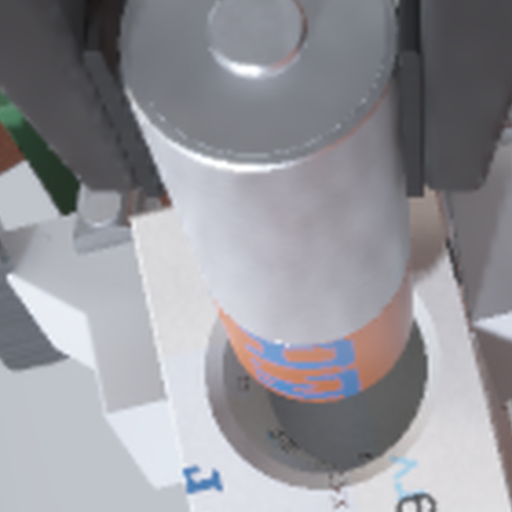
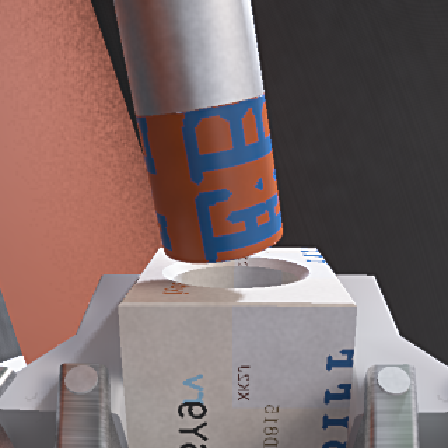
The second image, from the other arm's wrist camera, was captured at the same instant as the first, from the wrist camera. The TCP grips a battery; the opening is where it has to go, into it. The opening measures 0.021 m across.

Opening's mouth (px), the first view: [322, 367]
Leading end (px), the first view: [319, 309]
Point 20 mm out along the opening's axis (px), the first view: [284, 360]
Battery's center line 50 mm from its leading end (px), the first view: [277, 120]
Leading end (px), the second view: [223, 241]
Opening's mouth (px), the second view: [236, 270]
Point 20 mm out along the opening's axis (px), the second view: [236, 146]
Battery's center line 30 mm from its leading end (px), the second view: [189, 43]
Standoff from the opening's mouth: 6 mm
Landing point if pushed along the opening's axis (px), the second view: [223, 277]
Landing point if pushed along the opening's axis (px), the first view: [329, 313]
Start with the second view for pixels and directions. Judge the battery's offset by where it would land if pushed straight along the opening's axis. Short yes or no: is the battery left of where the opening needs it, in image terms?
Yes
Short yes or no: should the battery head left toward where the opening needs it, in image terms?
No
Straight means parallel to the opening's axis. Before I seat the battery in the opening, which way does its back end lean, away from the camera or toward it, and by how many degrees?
Toward the camera, by 10 degrees.
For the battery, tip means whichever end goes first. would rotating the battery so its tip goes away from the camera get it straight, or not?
no
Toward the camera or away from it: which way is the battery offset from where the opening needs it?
Toward
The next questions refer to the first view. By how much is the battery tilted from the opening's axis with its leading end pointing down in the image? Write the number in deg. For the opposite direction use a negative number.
12
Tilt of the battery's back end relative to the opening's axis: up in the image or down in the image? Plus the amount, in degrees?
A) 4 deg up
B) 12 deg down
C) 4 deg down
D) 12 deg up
D
